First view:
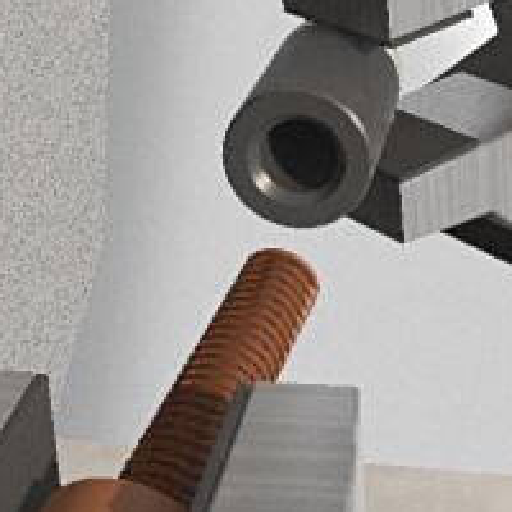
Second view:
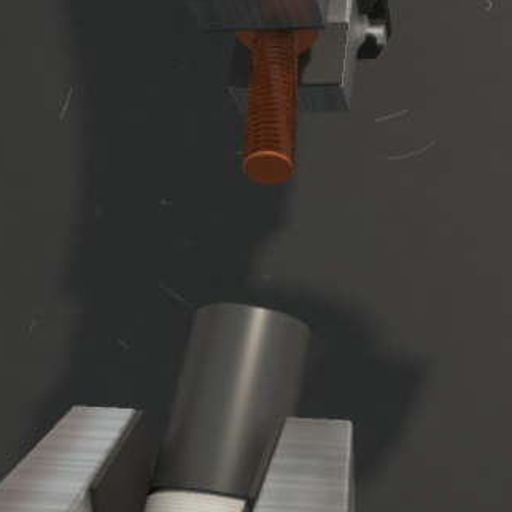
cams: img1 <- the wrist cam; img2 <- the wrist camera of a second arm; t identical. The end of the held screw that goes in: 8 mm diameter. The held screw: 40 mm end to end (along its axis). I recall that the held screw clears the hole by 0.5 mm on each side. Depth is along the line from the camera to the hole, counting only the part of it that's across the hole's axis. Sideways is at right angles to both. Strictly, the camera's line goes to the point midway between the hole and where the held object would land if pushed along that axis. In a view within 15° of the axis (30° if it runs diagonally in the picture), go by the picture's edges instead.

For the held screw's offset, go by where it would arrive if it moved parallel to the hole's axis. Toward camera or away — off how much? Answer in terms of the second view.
2.4 mm toward the camera.
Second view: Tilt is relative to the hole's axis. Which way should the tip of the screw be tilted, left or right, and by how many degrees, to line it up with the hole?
Left, 7.5 degrees
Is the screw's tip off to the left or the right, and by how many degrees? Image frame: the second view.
The right, 7.5°
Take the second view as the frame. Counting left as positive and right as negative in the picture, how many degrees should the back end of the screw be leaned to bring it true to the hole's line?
-7.5°
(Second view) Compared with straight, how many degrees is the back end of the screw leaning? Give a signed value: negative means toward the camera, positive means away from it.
+11.7°
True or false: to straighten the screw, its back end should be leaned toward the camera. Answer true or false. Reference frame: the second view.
true
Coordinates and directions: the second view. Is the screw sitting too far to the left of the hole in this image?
Yes
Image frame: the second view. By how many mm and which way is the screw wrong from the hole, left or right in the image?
3.0 mm left
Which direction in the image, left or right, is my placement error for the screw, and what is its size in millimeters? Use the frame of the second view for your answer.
Left, 3.0 mm
